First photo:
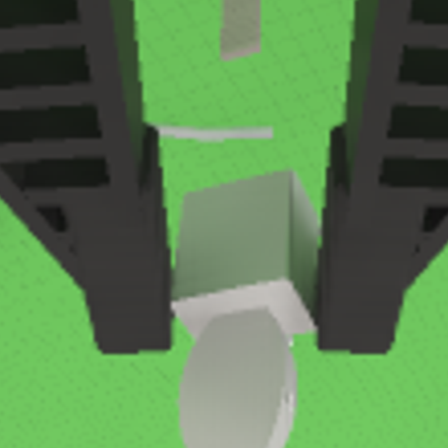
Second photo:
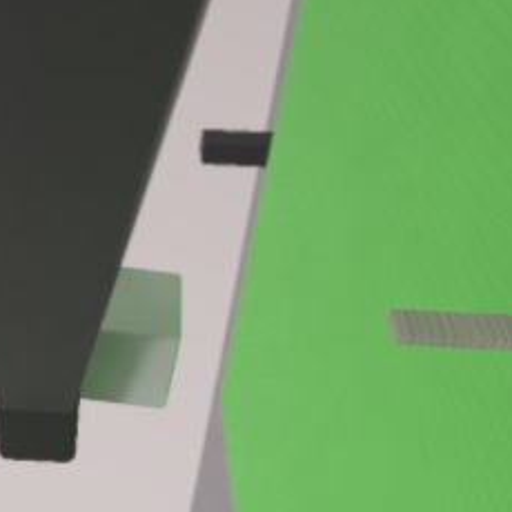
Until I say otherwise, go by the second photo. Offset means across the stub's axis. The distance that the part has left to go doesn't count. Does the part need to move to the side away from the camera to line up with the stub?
No

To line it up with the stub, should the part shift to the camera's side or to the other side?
the camera's side

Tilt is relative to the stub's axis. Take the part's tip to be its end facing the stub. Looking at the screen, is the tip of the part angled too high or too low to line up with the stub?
Too low

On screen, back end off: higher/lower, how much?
Higher, 4°

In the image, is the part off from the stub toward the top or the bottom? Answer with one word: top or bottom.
bottom

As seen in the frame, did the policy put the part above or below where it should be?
Below

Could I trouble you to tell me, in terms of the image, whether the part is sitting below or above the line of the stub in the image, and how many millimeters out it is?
Below, 3.0 mm
